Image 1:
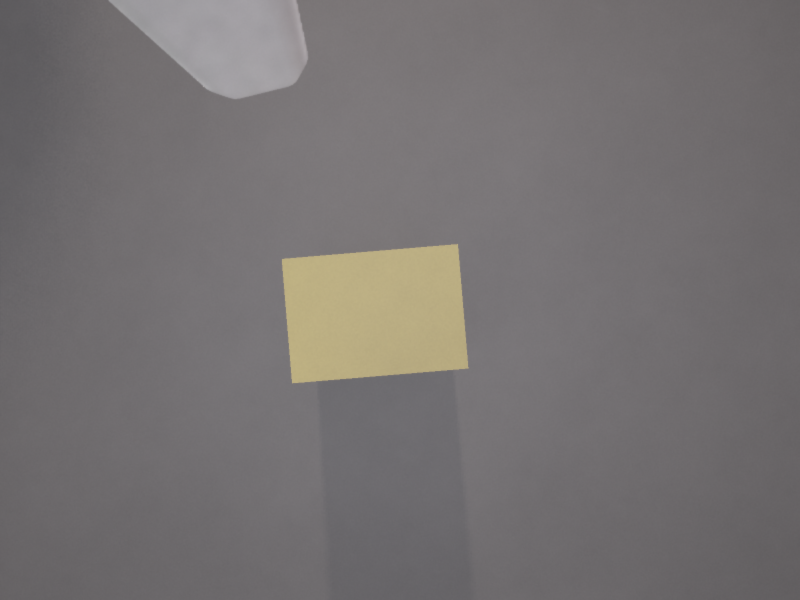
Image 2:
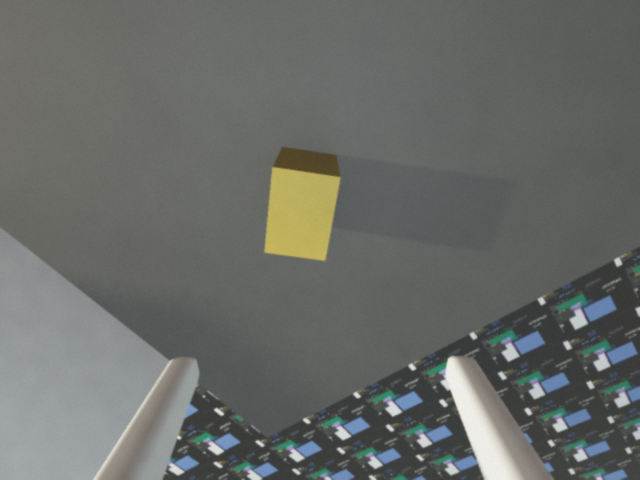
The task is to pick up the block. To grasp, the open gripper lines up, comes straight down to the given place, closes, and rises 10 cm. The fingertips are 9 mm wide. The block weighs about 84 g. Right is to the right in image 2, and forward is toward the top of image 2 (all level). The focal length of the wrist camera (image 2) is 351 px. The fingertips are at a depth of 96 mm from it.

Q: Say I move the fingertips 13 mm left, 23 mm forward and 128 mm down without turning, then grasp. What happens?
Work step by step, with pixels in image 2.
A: Open fingertips: [239, 165] and [358, 164]
Their height above the table: 31 mm
Way in: clear.
The fingers overlap it by 20 mm from their tips.
Width at the pads: 35 mm
Once gripped, the pads press on it head-on.
Weight: about 84 g
Center of mass: [302, 200], 24 mm horizontally from the middle of where it's gripped
The pads can hold that.
Answer: It's held firmly, and lifts cleanly.

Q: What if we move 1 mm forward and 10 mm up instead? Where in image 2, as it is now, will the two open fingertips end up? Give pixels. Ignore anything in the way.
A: [184, 396] and [460, 395]

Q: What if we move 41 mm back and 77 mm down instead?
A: [256, 311] and [386, 310]
